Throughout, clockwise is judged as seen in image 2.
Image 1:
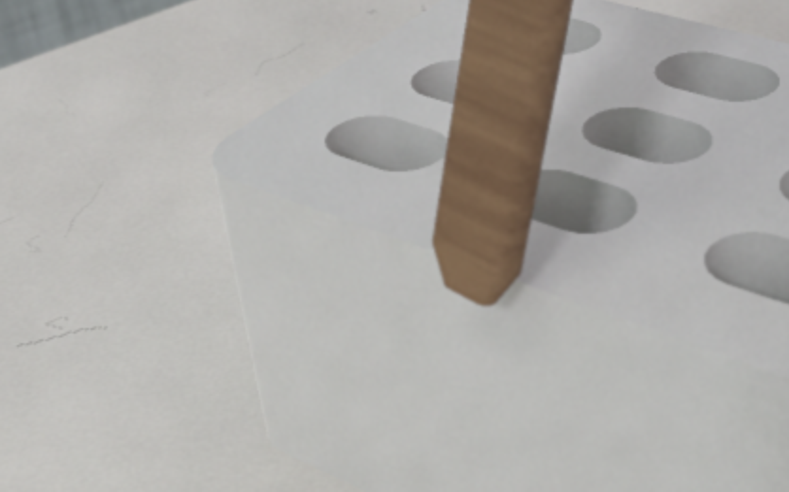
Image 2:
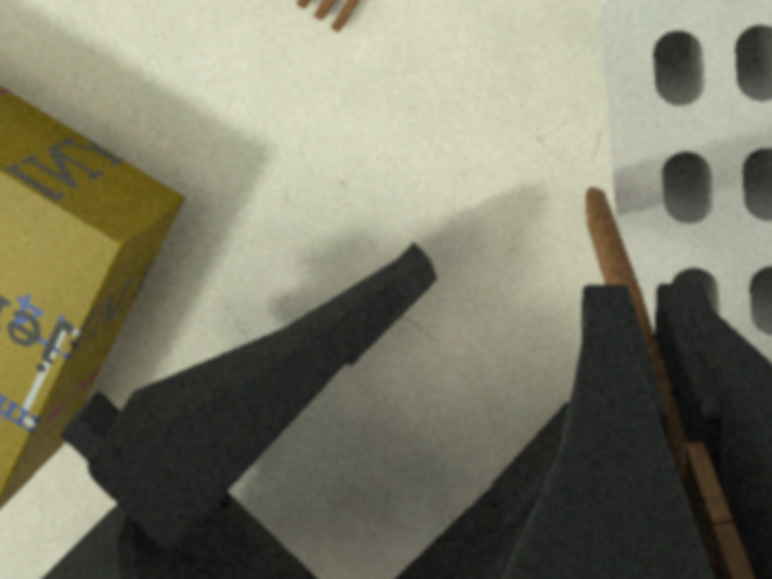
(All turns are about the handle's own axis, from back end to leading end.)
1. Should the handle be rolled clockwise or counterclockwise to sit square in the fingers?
clockwise

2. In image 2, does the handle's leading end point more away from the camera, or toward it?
away
